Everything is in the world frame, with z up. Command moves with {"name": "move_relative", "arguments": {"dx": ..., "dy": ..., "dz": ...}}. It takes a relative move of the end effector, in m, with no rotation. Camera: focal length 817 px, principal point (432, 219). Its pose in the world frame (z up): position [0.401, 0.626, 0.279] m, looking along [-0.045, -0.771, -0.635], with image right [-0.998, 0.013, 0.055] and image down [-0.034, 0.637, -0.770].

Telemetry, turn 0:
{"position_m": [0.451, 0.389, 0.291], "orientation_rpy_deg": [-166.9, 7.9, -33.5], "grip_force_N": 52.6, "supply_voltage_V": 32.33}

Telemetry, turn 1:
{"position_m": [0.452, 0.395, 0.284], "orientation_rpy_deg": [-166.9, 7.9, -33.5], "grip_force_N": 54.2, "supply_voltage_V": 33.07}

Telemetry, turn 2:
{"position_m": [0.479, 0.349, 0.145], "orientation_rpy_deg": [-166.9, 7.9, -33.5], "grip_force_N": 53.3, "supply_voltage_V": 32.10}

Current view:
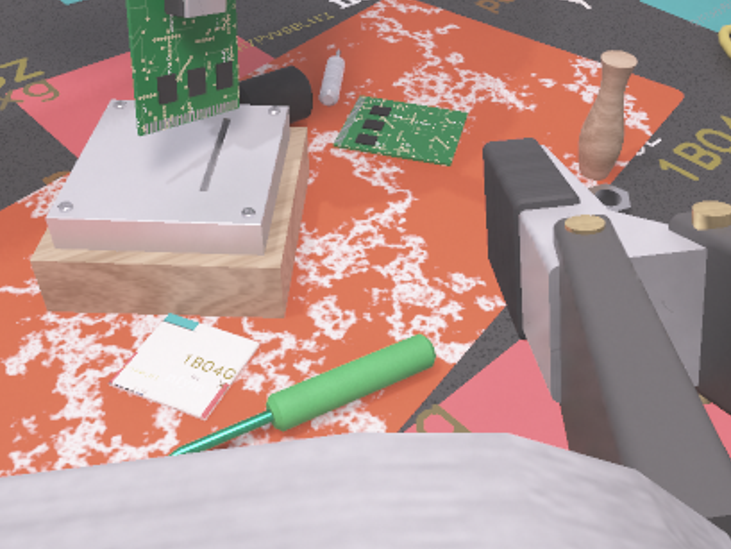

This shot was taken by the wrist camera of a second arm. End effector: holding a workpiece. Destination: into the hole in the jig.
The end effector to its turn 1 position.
{"name": "move_relative", "arguments": {"dx": -0.027, "dy": 0.046, "dz": 0.139}}
